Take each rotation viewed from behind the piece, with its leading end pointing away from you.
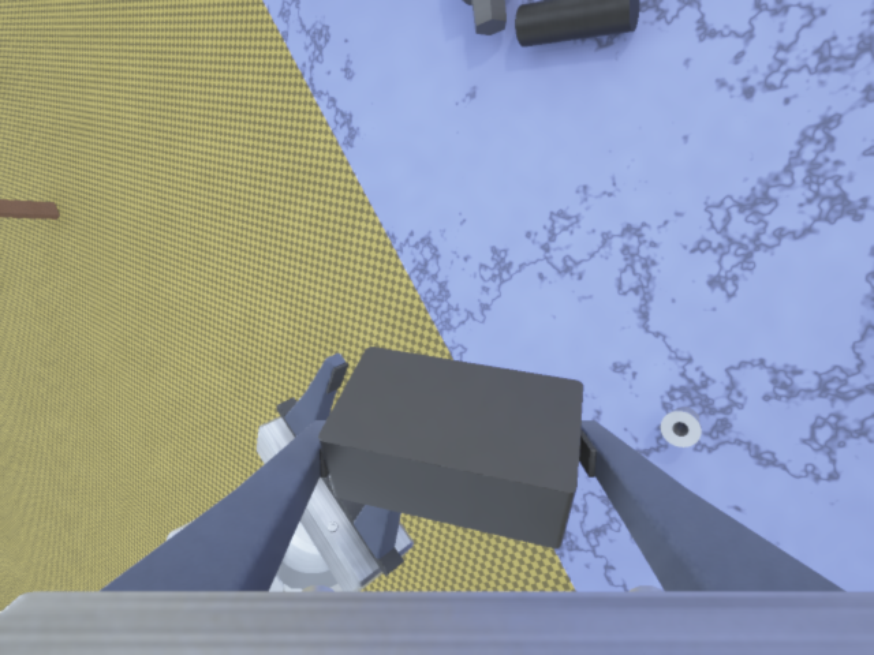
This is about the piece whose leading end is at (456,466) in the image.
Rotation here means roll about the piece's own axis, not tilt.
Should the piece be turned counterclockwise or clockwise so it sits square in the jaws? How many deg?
15 deg counterclockwise
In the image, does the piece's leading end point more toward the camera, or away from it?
Away
